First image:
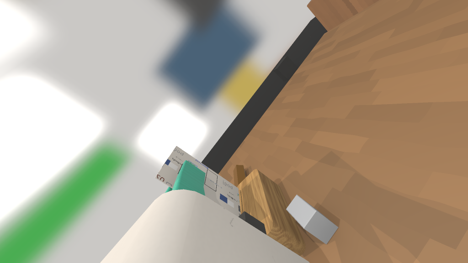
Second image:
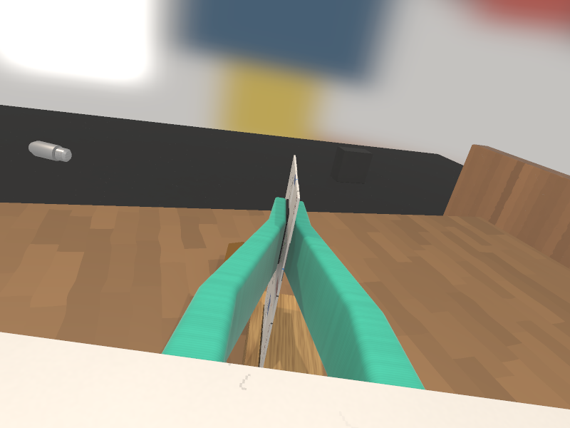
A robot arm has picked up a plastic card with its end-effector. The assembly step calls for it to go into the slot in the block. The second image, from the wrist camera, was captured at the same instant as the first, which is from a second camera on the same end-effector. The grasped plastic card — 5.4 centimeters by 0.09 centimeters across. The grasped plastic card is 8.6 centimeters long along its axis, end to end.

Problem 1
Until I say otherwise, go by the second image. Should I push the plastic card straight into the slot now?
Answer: Yes. It's lined up and straight, so guide it straight in.
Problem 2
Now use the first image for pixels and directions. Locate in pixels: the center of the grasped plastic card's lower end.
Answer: (239, 206)
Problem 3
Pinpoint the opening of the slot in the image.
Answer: (242, 208)
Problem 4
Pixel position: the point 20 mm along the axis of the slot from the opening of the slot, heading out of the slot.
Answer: (227, 198)
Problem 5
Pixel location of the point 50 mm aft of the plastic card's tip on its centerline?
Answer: (200, 180)
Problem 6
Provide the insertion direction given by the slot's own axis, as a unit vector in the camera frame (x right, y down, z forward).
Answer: [0.76, 0.60, 0.24]
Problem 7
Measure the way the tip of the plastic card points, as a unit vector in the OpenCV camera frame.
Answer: [0.76, 0.60, 0.24]
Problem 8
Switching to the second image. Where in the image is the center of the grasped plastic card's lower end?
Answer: (263, 333)
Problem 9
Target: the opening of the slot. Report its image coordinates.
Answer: (261, 339)
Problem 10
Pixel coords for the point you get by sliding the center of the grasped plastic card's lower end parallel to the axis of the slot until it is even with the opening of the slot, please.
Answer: (261, 339)
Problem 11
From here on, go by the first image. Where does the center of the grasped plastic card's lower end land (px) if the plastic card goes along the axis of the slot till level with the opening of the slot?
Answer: (242, 208)
